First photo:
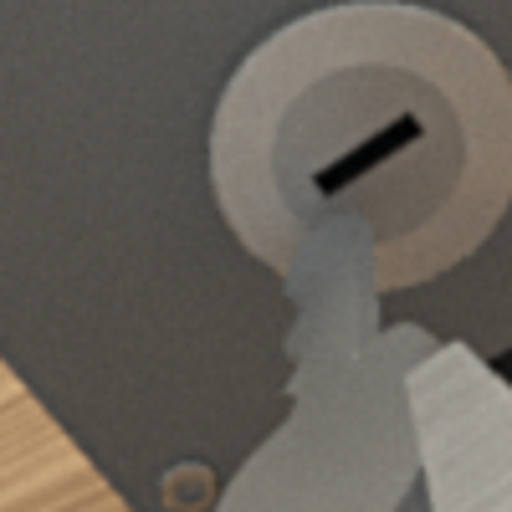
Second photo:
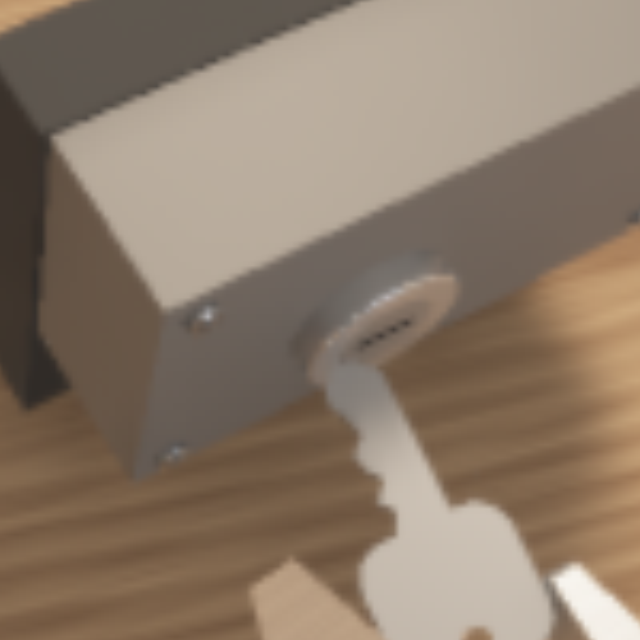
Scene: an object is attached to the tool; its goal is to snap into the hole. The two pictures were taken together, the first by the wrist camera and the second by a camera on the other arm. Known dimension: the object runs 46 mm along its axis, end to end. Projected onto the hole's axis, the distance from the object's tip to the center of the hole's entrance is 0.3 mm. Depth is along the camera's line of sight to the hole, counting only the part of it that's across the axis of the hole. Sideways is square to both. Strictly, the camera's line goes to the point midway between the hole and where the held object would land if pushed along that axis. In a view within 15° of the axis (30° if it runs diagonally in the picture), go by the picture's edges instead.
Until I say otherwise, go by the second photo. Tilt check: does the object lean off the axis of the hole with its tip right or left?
right

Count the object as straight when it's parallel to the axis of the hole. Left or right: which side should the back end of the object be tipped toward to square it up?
Right

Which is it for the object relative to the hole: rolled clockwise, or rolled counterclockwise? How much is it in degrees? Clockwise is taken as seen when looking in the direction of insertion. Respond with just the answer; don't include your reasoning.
14° counterclockwise

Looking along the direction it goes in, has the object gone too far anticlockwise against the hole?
Yes

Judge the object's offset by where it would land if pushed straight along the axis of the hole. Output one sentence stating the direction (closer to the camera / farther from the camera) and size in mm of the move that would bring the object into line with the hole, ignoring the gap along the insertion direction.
Move it 0.7 mm closer to the camera.

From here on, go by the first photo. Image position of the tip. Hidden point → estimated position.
(324, 237)

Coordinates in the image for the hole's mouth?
(367, 154)

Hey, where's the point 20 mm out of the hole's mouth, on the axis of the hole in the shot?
(401, 265)

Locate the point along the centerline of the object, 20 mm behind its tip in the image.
(327, 375)

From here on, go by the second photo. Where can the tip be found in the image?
(341, 367)

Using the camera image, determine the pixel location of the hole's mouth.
(384, 333)

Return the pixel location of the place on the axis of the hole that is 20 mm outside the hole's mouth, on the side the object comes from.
(466, 455)

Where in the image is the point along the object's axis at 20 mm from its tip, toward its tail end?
(406, 497)

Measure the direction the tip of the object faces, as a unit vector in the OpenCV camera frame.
[-0.36, -0.87, 0.34]

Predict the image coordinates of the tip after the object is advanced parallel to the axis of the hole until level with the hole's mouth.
(340, 365)

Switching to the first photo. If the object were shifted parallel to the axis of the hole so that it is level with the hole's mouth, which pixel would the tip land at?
(324, 236)
